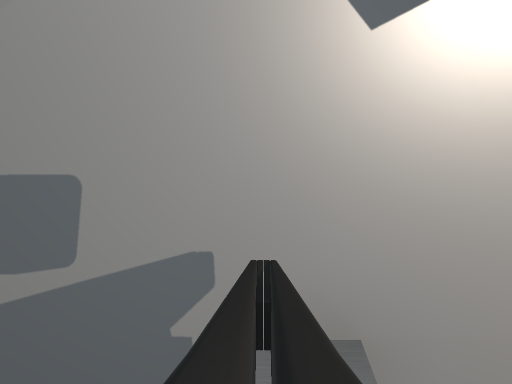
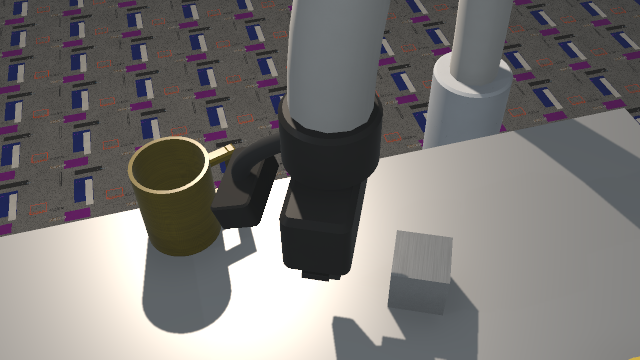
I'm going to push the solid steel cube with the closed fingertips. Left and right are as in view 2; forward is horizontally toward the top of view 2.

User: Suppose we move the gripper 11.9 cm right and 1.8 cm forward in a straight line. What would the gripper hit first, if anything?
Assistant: The solid steel cube
